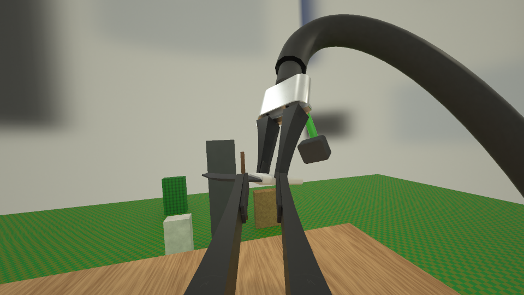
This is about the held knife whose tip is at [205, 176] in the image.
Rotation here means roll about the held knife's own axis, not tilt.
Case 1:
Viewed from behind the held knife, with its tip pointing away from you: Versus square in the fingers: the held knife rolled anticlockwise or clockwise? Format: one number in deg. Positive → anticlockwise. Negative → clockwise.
+20.0
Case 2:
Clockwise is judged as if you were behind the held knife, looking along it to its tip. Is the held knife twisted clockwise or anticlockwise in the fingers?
anticlockwise
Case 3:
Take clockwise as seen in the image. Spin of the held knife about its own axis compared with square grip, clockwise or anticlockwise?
clockwise
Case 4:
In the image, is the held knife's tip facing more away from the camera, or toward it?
toward
